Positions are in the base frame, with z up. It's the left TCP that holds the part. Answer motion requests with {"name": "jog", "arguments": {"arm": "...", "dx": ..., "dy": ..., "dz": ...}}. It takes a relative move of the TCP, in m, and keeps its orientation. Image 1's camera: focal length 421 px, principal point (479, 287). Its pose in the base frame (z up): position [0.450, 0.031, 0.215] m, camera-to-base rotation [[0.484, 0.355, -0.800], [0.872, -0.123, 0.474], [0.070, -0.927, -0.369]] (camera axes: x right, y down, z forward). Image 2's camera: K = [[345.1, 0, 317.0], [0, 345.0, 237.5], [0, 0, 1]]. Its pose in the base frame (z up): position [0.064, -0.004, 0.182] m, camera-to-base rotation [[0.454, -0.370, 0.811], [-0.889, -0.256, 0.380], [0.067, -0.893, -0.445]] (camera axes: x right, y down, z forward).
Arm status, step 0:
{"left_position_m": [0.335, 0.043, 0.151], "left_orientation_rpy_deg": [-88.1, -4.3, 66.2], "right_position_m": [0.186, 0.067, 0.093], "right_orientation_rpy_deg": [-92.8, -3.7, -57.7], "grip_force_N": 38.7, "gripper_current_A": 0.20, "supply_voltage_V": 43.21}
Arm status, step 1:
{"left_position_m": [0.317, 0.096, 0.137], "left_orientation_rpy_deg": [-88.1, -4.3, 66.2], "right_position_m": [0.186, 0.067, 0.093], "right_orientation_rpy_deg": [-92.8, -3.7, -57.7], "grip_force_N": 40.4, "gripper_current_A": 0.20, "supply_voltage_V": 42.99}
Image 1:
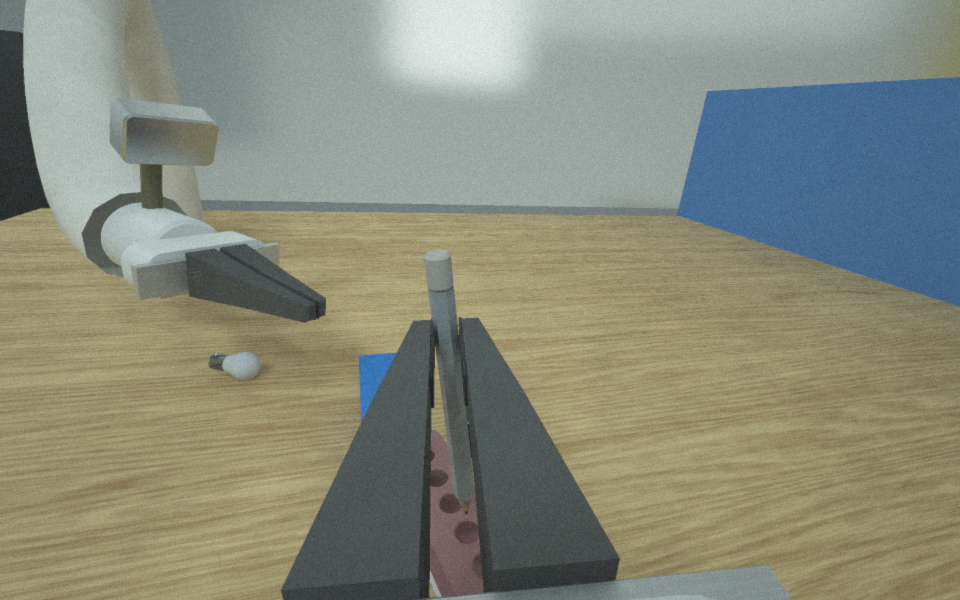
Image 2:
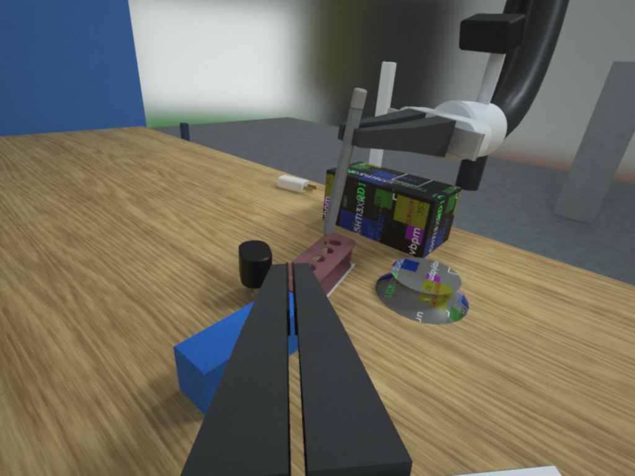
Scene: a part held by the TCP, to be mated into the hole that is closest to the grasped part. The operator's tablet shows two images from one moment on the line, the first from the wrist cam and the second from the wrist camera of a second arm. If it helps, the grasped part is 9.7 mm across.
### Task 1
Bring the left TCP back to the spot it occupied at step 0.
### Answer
{"name": "jog", "arguments": {"arm": "left", "dx": 0.018, "dy": -0.053, "dz": 0.014}}
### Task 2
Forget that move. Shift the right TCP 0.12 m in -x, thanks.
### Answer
{"name": "jog", "arguments": {"arm": "right", "dx": -0.120, "dy": 0.000, "dz": 0.000}}
